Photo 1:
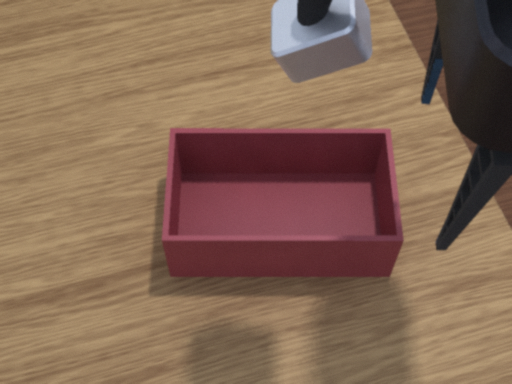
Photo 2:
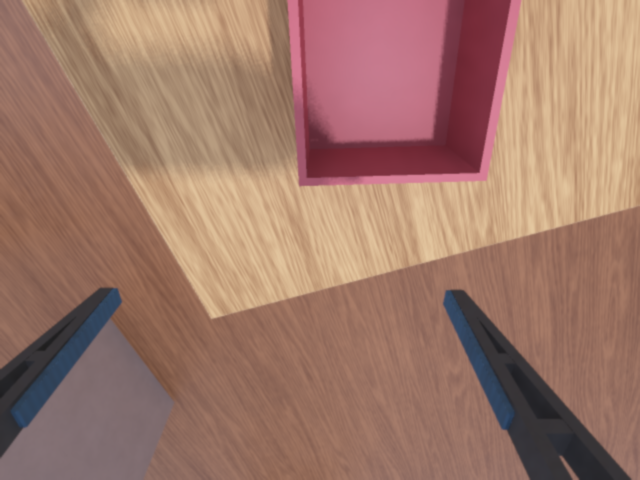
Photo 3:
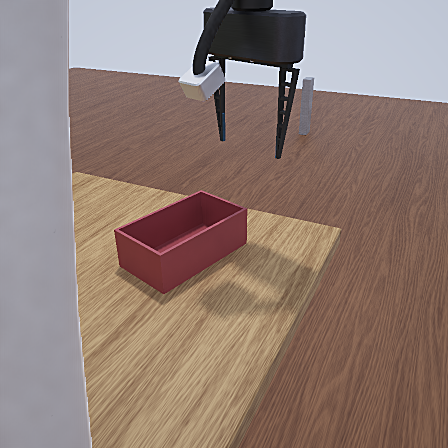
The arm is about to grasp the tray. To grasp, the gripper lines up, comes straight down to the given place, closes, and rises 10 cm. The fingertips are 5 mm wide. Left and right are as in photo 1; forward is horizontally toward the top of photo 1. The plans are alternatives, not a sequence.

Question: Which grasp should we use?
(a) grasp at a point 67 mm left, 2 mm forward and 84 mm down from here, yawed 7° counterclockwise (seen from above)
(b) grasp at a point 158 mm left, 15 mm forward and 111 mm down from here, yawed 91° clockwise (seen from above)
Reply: (b)

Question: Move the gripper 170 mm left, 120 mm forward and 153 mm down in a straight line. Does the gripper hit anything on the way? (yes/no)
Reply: yes

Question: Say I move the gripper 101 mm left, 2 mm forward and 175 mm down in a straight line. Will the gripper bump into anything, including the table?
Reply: Yes.

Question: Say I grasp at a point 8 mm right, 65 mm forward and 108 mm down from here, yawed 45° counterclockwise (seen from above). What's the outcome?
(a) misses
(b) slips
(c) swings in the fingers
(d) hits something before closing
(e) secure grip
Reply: b

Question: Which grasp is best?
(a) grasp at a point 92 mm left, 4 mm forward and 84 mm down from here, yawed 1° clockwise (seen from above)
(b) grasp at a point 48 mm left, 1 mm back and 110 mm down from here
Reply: (b)

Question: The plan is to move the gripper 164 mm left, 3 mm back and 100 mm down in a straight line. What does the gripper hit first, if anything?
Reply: The tray

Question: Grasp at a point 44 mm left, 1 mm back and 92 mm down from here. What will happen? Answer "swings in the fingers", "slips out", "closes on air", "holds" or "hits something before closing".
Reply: holds

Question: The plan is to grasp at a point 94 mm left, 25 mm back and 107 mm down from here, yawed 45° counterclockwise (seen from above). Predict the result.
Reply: It swings in the fingers, since they grip too far from its center of mass.

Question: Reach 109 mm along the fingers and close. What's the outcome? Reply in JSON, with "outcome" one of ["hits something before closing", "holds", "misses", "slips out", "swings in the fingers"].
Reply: {"outcome": "hits something before closing"}

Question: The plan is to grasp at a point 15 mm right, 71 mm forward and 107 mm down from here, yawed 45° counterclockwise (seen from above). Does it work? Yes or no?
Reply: No

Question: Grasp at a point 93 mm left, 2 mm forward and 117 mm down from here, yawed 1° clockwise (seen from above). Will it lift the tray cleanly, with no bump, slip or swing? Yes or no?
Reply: Yes

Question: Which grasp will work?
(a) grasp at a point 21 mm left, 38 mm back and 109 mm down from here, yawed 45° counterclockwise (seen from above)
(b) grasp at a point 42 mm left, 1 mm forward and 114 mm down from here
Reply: (b)
